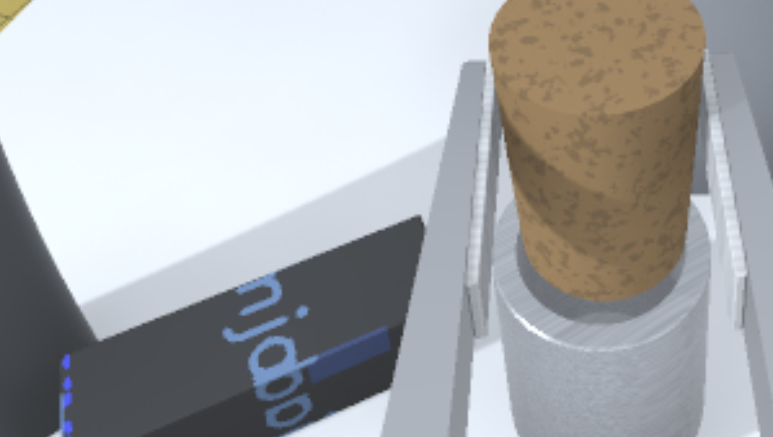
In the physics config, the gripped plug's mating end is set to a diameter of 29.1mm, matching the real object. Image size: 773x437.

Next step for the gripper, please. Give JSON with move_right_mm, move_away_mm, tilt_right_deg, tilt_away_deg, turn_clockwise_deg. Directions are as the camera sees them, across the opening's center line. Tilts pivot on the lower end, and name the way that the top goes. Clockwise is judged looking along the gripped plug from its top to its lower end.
{"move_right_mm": -0.7, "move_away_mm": 5.0, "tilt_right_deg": 0, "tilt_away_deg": 0, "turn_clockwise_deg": 0}
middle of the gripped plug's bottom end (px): (604, 225)
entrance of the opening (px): (600, 245)
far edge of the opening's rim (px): (597, 176)
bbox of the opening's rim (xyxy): [516, 176, 686, 324]
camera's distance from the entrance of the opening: 18.8 cm
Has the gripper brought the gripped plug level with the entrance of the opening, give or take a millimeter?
no
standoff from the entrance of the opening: 11.8 mm
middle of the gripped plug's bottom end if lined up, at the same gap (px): (598, 200)
